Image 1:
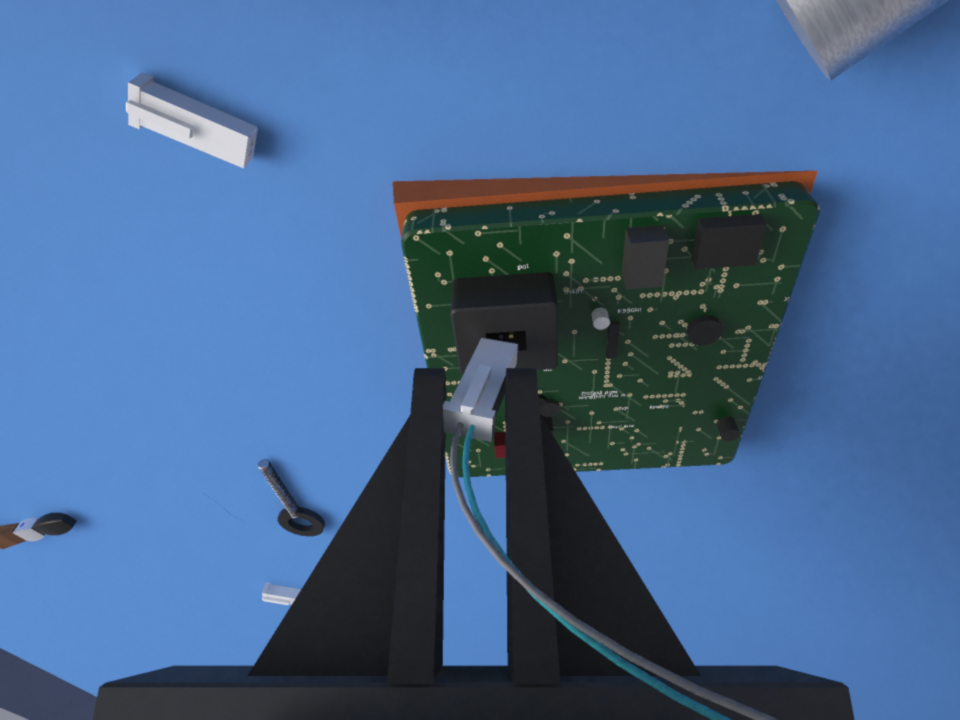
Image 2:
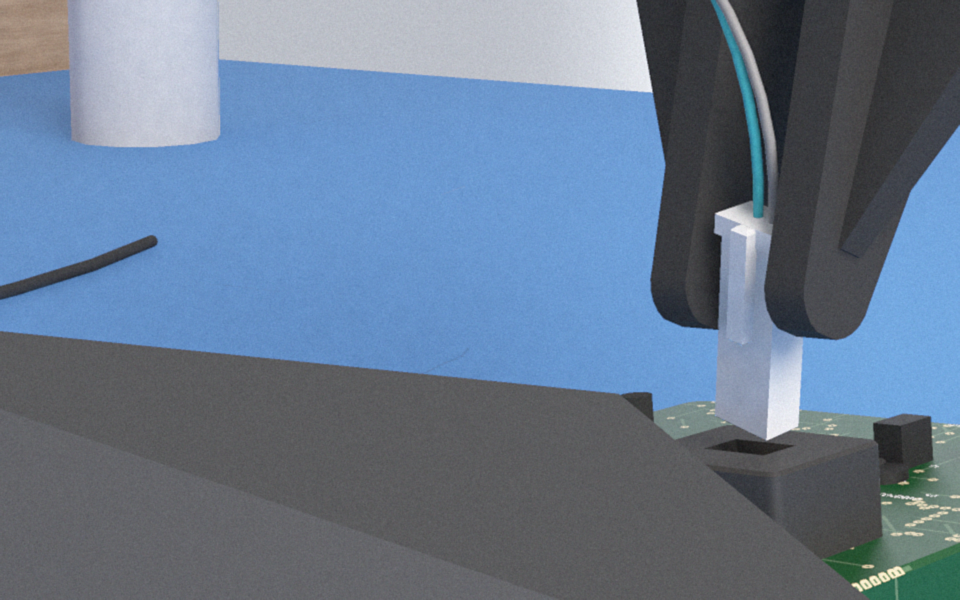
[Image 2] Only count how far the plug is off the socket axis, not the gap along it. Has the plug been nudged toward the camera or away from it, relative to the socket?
Toward it
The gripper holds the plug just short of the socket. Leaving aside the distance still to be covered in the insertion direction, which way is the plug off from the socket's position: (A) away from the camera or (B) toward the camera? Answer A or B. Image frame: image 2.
B
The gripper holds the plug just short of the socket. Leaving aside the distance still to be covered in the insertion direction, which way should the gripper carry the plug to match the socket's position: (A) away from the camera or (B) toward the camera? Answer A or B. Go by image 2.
A
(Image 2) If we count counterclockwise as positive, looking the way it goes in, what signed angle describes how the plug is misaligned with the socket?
-5°
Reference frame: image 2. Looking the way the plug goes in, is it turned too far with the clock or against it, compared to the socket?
With it
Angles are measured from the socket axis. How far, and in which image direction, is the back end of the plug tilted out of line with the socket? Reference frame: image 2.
5° to the right
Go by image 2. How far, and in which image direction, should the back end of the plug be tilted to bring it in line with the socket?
5° to the left
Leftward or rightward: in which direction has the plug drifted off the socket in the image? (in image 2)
Rightward
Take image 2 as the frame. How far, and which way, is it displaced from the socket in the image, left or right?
0.8 mm right
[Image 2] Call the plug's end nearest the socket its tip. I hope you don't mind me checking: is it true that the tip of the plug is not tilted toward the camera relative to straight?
Yes
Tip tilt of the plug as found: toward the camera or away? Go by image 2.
As found, the tip is tilted 17° away from the camera.
